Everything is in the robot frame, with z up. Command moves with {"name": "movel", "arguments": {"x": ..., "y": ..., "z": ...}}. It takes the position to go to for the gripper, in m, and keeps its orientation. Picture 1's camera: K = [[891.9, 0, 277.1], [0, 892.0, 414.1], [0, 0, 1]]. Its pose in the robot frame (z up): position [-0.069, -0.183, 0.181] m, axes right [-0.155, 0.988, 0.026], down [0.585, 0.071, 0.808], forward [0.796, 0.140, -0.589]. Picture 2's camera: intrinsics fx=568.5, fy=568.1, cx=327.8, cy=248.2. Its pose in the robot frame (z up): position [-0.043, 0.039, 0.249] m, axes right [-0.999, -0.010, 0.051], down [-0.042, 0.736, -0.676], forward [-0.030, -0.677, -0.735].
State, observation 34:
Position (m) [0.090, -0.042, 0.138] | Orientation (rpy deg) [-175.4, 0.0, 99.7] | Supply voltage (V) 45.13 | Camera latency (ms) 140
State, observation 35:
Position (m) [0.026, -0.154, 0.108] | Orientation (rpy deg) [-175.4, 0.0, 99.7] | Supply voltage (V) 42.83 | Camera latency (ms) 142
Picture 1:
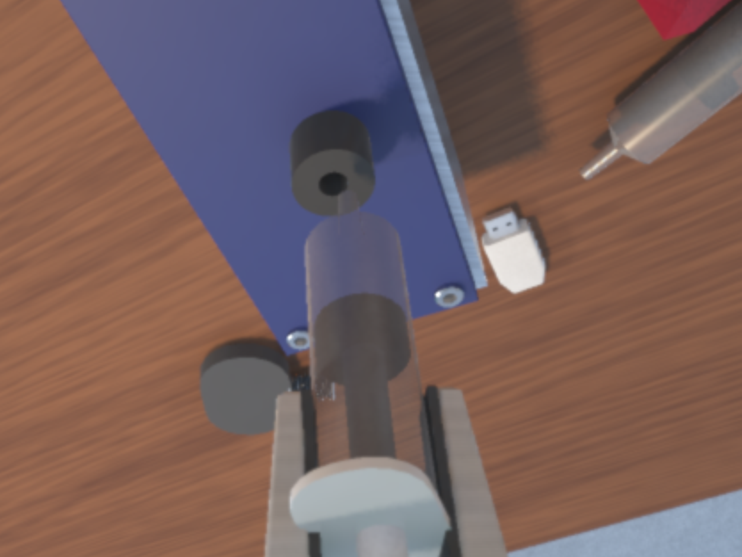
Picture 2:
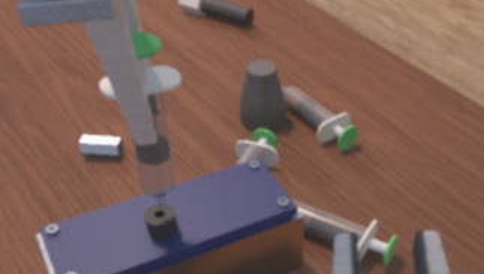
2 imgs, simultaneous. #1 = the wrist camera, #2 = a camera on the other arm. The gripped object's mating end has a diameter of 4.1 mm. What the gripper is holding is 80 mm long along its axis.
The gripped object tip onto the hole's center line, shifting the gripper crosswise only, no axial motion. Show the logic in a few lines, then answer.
Now at [0.026, -0.154, 0.108]
Move by [0.003, -0.001, 0.000]
x: 0.026 + 0.003 = 0.029
y: -0.154 - 0.001 = -0.155
z: 0.108 + 0.000 = 0.108
Answer: {"name": "movel", "arguments": {"x": 0.029, "y": -0.155, "z": 0.108}}
